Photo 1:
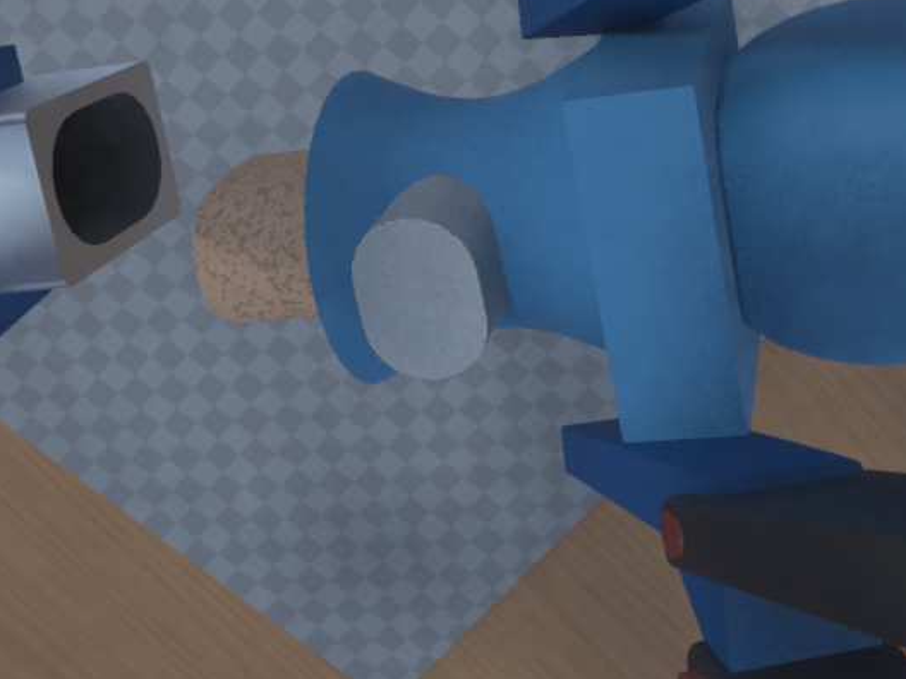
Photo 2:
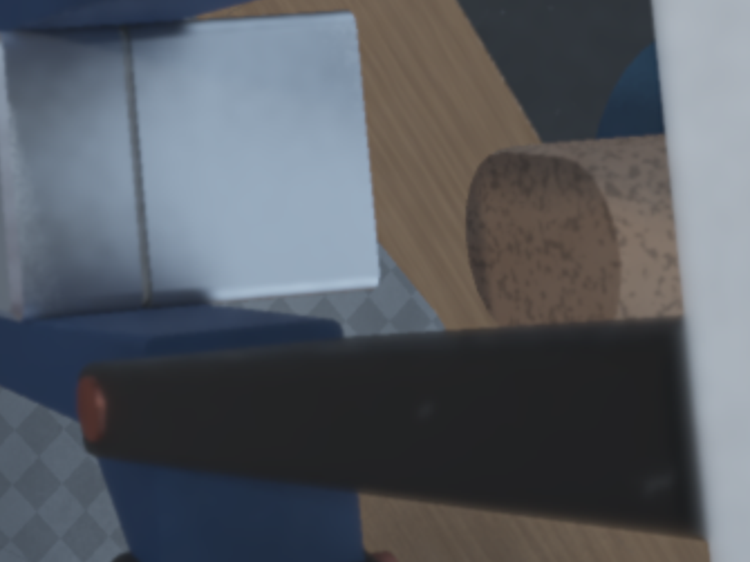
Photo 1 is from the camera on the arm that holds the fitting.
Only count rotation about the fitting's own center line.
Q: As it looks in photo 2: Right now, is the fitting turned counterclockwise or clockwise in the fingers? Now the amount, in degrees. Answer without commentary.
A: clockwise, 20°
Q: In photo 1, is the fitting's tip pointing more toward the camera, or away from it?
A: away
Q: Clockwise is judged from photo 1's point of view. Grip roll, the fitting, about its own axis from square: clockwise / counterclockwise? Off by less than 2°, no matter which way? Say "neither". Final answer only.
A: counterclockwise
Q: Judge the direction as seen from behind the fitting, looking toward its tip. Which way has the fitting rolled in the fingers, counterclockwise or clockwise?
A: counterclockwise
